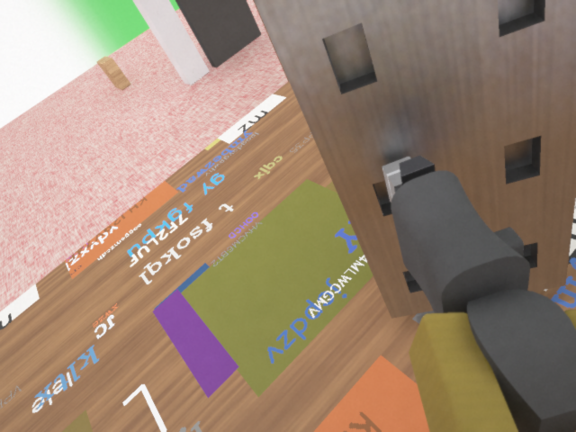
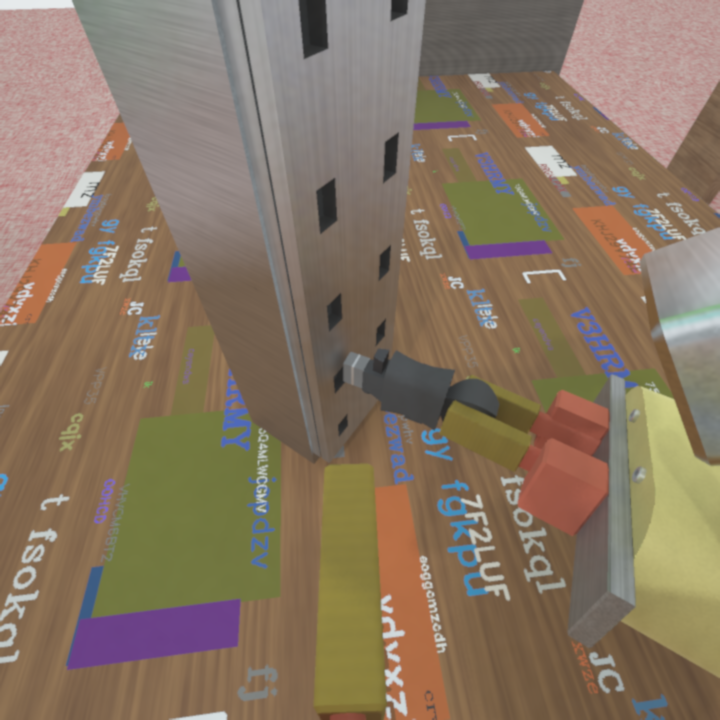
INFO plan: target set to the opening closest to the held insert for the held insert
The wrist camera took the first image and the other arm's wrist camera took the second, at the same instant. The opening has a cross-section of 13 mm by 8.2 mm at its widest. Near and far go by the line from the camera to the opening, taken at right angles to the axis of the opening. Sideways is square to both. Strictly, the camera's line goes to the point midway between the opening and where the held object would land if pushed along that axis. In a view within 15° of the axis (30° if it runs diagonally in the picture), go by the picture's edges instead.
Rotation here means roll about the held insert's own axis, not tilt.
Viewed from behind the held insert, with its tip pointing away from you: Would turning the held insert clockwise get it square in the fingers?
Yes
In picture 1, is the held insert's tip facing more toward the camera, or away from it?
Away
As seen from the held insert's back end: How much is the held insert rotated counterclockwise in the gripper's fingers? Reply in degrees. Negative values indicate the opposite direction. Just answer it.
19
